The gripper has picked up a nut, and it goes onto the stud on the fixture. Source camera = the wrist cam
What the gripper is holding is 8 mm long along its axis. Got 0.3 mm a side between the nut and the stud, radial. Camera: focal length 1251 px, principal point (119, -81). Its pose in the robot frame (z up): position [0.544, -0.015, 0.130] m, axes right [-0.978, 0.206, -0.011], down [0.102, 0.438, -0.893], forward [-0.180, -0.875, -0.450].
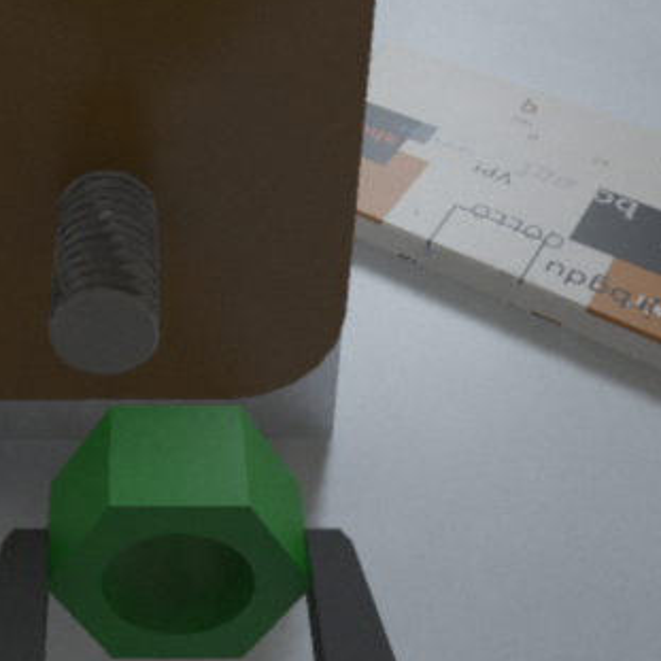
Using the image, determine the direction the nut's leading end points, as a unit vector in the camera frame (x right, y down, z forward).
[0.01, -0.45, 0.89]

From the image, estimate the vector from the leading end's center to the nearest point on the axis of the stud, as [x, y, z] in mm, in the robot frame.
[5.4, -1.2, -1.9]

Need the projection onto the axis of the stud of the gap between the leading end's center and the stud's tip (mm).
16.2

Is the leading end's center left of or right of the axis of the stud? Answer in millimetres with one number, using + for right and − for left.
+5.6

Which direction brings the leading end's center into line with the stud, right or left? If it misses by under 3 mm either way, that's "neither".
left

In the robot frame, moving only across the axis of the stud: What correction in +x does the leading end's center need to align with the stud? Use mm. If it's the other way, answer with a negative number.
+5.4

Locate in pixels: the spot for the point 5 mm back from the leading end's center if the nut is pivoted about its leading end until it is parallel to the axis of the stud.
(176, 539)

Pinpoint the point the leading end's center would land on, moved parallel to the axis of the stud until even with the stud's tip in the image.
(168, 319)

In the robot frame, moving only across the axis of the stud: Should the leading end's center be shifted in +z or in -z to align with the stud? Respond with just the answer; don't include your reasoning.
-z

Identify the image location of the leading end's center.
(174, 480)

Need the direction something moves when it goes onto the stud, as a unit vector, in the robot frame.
[-0.21, -0.98, 0.00]

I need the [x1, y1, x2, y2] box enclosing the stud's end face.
[49, 294, 158, 375]

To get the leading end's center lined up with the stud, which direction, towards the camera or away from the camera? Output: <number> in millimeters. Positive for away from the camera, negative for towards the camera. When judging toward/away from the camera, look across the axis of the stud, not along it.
+1.9

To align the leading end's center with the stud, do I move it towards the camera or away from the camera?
away

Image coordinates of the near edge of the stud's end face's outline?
(103, 294)
